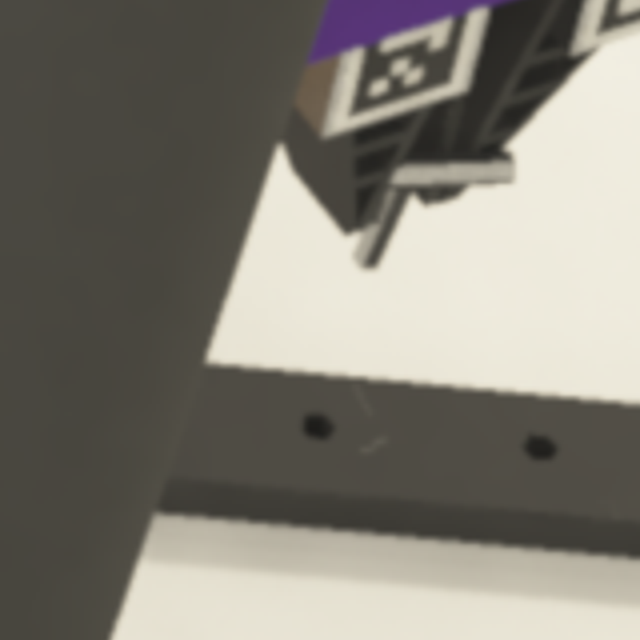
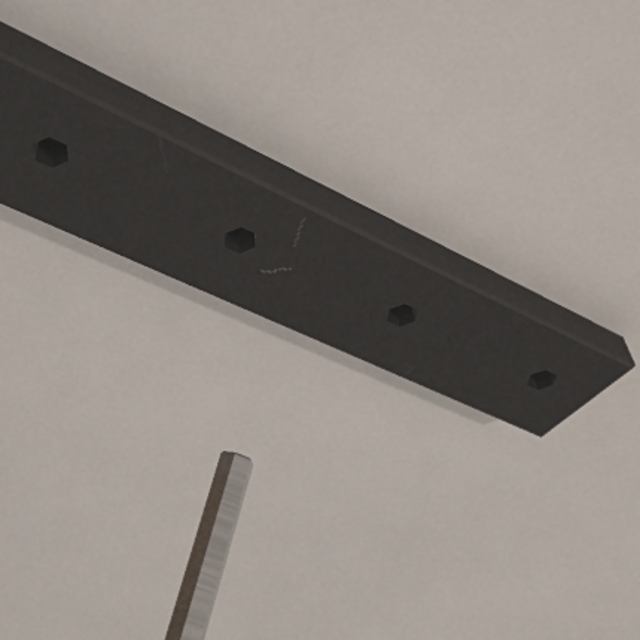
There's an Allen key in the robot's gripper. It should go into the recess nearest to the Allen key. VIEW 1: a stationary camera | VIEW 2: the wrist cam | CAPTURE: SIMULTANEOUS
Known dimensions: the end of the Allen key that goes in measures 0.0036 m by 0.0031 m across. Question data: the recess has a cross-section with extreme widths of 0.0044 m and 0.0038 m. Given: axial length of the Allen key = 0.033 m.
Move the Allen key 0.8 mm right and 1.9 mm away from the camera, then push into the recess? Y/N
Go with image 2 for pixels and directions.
No. That move goes the wrong way. Tilt the Allen key's tail end 18 degrees right and 22 degrees toward the camera, pivoting on its tip. Turn it 7 degrees clockwise, as seen from its tail end. Shift the Allen key 0.8 mm right and 1.9 mm toward the camera. Then push it straight in.
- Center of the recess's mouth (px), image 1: (317, 426)
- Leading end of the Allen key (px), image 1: (367, 256)
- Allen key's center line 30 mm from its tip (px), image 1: (403, 176)
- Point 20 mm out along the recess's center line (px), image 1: (347, 305)
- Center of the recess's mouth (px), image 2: (240, 240)
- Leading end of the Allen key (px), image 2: (237, 456)
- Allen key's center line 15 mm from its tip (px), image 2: (191, 615)
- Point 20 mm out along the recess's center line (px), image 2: (243, 366)
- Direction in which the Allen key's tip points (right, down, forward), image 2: [0.28, -0.84, 0.46]
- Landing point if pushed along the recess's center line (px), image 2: (234, 252)
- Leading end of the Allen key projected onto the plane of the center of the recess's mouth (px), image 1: (321, 440)
